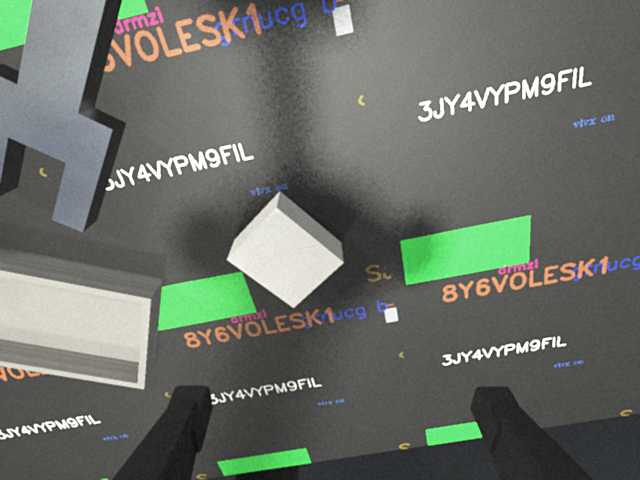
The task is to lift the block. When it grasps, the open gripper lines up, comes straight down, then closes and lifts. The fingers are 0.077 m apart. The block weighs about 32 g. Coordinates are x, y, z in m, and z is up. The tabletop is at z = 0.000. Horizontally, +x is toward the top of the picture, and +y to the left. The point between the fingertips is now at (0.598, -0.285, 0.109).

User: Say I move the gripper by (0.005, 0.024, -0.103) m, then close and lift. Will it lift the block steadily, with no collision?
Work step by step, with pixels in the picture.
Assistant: Open fingertips: (208, 228) and (357, 230)
Their height above the table: 0.007 m
Way in: clear.
The fingers overlap it by 0.015 m from their tips.
They meet a corner or a slope.
That's too steep for friction to hold.
Answer: No
